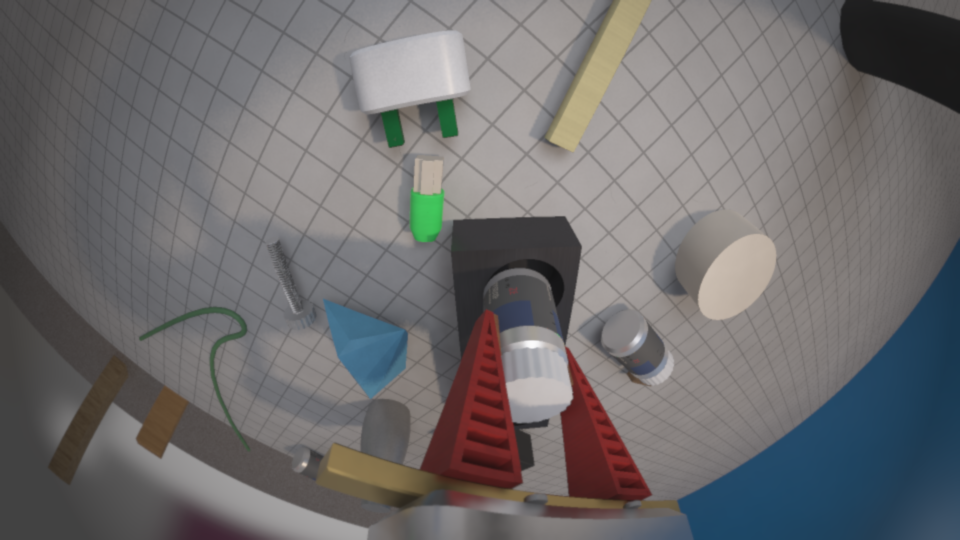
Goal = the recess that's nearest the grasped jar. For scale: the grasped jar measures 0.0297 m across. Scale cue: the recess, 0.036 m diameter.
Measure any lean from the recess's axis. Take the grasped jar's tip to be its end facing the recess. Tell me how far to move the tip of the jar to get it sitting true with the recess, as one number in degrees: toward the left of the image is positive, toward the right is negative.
2.3°

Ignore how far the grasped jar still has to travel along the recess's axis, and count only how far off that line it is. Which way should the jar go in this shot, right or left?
It should go right.

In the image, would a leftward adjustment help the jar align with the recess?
No

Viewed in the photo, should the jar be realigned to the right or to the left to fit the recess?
Right

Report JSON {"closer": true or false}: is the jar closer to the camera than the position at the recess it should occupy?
{"closer": true}
